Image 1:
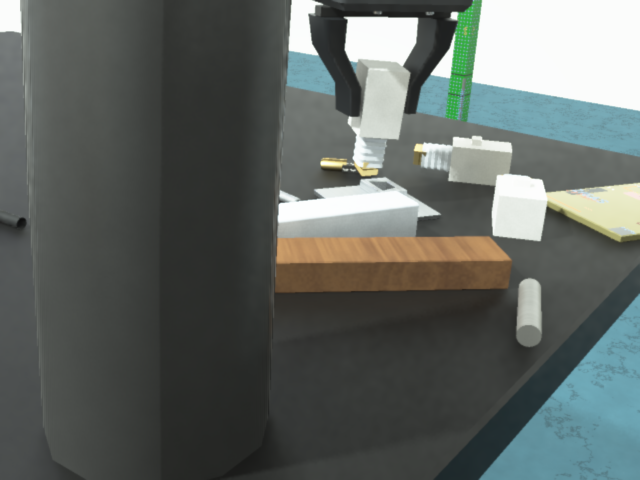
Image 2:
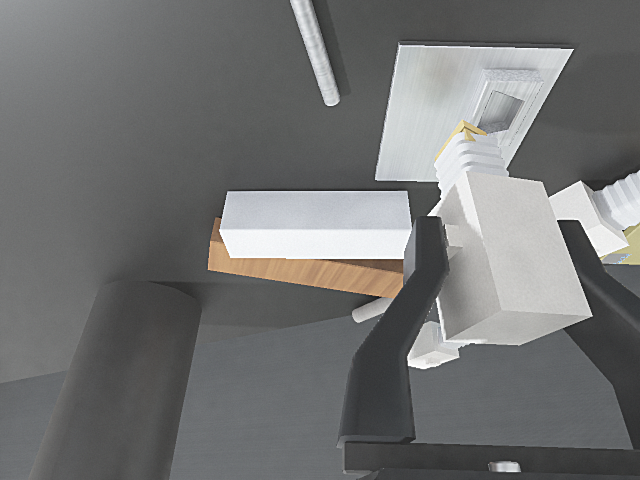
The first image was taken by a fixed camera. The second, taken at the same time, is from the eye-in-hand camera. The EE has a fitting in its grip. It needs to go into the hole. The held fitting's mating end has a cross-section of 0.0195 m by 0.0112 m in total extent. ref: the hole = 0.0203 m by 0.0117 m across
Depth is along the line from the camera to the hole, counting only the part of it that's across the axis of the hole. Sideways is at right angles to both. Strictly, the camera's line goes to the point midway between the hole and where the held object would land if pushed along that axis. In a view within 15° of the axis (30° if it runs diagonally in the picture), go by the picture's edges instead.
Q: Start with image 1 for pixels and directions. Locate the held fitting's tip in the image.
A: [366, 171]

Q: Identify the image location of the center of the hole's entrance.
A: [383, 184]

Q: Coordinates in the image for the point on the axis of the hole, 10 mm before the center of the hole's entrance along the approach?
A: [384, 169]

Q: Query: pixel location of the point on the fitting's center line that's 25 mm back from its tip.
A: [372, 133]

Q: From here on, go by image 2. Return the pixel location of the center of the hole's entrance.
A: [499, 116]

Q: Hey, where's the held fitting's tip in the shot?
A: [461, 141]

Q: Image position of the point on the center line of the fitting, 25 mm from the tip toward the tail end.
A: [477, 199]

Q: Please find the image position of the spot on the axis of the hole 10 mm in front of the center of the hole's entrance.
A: [505, 135]

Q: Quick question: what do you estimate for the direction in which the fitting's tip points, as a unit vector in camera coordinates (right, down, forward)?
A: [-0.02, -0.87, 0.50]

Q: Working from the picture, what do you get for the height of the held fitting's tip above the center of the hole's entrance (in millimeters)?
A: 11

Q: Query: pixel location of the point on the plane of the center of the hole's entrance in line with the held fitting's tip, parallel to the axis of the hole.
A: [456, 120]

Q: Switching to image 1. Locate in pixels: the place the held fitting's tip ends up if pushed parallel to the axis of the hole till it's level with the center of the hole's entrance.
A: [364, 187]

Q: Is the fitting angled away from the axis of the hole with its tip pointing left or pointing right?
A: left

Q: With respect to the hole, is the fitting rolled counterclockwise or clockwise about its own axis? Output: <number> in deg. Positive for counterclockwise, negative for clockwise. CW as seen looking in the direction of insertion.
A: -13

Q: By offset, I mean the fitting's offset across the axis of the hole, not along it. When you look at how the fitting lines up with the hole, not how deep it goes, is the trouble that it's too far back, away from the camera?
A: No

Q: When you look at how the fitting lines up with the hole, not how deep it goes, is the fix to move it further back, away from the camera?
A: Yes

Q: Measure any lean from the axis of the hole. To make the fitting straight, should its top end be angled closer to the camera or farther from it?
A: It should be angled farther from the camera.

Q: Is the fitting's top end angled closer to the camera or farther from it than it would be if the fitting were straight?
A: It's angled closer to the camera.

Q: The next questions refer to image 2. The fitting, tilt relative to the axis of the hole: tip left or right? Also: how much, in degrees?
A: 0°
